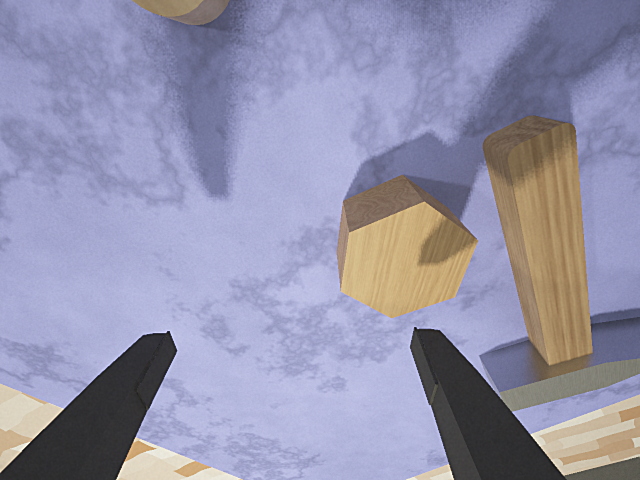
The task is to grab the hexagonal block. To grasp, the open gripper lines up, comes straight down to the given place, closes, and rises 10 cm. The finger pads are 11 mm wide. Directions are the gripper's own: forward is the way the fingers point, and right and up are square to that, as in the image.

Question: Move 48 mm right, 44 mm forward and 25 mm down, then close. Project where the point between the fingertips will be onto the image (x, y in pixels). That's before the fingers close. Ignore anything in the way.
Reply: (392, 302)

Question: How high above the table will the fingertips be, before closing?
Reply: 15 mm

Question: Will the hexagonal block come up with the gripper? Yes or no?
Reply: No

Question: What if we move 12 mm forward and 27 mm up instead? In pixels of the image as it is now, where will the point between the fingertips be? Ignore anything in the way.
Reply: (290, 257)

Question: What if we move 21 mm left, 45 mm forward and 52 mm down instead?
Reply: (267, 338)

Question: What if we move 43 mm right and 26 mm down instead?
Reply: (403, 380)

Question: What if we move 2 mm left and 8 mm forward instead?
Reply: (289, 321)

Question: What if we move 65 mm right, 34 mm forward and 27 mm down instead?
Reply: (429, 320)

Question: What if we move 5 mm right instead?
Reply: (306, 338)

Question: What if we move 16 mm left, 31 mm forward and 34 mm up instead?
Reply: (253, 215)

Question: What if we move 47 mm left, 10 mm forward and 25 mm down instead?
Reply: (187, 361)
